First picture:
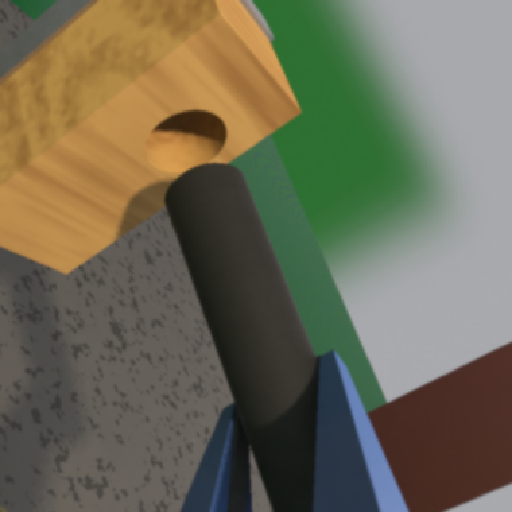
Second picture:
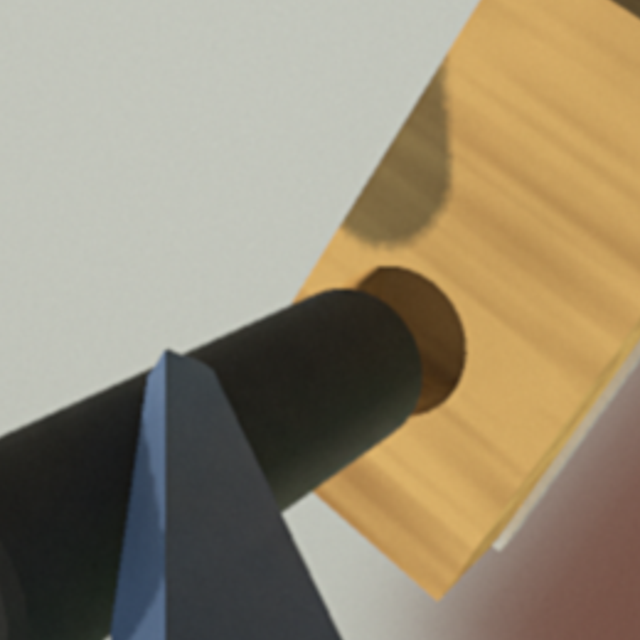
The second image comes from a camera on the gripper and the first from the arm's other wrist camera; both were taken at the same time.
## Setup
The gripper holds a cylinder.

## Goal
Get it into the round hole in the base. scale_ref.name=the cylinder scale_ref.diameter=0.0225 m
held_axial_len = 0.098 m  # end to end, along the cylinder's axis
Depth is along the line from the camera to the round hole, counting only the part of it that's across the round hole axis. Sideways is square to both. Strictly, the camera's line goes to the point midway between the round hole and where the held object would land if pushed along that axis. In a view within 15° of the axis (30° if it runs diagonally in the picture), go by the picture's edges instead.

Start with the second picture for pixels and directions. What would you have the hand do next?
It's lined up and straight, so guide it straight in.

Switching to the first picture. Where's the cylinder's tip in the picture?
(203,188)

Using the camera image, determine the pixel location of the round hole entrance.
(186,142)

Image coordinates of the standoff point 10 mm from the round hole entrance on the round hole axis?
(197,171)

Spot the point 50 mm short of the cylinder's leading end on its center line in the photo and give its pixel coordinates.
(265,351)

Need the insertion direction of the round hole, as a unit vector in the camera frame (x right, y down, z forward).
[-0.34, -0.89, 0.30]

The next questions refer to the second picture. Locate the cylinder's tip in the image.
(352,363)

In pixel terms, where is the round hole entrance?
(394,341)

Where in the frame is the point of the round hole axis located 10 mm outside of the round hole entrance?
(368,356)

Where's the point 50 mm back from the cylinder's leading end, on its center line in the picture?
(180,462)

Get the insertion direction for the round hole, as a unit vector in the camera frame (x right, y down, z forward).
[0.48, -0.04, 0.87]

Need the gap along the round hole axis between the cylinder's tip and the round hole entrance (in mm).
15.6 mm

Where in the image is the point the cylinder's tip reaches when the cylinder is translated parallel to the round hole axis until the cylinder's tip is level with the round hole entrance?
(393,339)

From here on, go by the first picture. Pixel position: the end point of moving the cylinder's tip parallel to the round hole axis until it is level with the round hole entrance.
(186,143)

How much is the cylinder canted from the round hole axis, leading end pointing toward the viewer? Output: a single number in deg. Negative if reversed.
0
